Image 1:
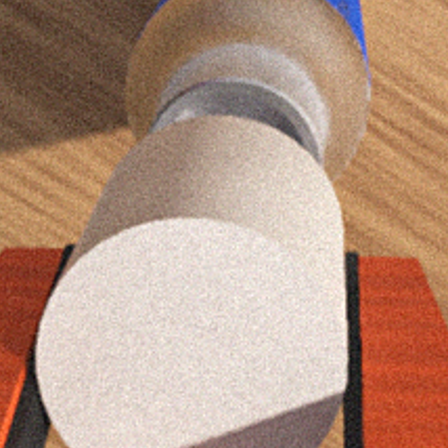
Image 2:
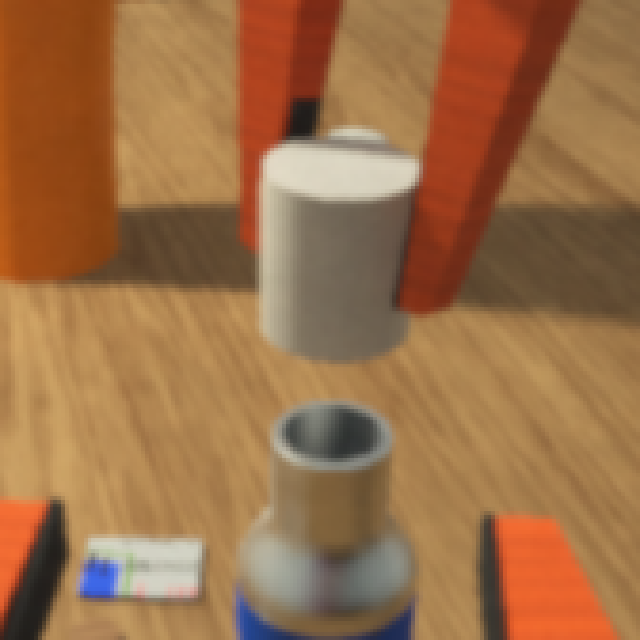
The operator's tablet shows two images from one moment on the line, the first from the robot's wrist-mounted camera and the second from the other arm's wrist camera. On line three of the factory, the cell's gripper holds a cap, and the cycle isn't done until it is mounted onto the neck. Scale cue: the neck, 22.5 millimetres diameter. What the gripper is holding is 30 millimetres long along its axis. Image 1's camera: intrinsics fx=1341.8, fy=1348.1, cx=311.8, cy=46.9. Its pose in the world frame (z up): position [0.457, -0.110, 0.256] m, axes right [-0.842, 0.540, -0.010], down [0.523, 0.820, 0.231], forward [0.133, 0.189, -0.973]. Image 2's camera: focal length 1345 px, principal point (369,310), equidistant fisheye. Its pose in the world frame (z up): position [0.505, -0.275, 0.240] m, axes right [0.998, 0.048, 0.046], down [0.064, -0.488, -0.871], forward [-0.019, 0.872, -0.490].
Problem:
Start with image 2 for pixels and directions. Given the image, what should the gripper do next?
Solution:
It's lined up and straight, so guide it straight on.
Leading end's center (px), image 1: (219,233)
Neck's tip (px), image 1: (232,166)
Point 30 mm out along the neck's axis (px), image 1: (212,260)
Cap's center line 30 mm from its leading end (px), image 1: (191,364)
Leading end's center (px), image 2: (335,325)
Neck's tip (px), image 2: (332,432)
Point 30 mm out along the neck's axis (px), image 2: (338,289)
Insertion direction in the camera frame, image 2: [-0.05, 0.87, 0.49]
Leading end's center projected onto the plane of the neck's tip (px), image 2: (331,432)
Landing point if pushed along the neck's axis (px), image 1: (233,165)
